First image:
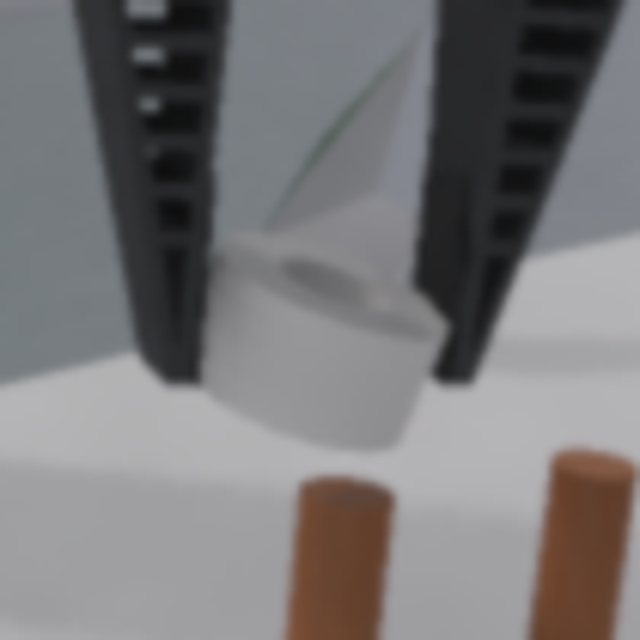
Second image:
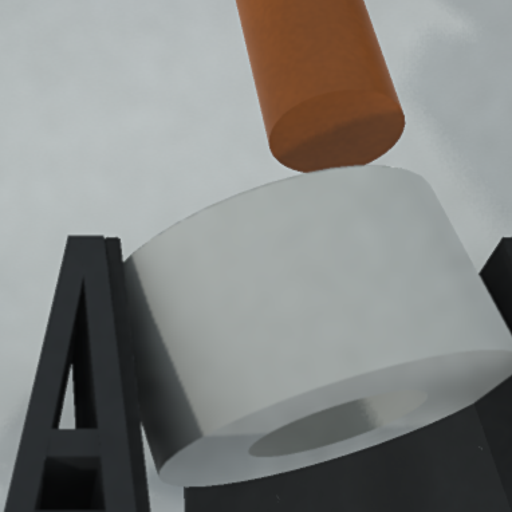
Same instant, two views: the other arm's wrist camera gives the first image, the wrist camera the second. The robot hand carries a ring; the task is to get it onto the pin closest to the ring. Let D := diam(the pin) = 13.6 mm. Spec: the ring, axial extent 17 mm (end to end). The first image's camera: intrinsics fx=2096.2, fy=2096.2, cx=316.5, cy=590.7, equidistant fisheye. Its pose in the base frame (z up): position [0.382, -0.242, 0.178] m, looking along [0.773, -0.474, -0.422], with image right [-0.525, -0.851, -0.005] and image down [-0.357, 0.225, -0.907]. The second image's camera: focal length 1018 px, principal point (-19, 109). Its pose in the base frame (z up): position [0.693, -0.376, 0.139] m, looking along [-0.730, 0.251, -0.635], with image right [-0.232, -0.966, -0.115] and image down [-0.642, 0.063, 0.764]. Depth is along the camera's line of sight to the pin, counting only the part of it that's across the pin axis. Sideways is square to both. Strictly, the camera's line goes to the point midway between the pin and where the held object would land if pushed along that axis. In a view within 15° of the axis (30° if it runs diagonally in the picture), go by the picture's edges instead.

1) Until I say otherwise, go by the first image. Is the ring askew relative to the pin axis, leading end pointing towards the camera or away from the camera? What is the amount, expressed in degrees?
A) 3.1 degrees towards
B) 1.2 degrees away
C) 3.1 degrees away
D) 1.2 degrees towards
C

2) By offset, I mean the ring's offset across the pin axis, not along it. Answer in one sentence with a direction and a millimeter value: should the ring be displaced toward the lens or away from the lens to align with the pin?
It should be displaced 4.1 mm away from the lens.

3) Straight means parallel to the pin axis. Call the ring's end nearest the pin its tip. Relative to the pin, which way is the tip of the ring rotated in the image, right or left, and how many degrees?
Left, 15.6 degrees

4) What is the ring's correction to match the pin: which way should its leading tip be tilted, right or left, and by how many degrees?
Right, 15.6 degrees
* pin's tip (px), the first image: (347, 491)
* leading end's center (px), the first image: (290, 395)
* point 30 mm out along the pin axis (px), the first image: (368, 278)
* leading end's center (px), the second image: (264, 253)
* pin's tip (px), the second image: (336, 133)
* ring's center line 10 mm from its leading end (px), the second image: (306, 353)
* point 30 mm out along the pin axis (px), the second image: (416, 409)
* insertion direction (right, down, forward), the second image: [0.01, -0.75, 0.66]
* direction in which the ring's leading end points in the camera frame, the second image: [-0.23, -0.82, 0.53]
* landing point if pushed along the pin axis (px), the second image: (240, 138)
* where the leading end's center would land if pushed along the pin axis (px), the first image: (281, 495)
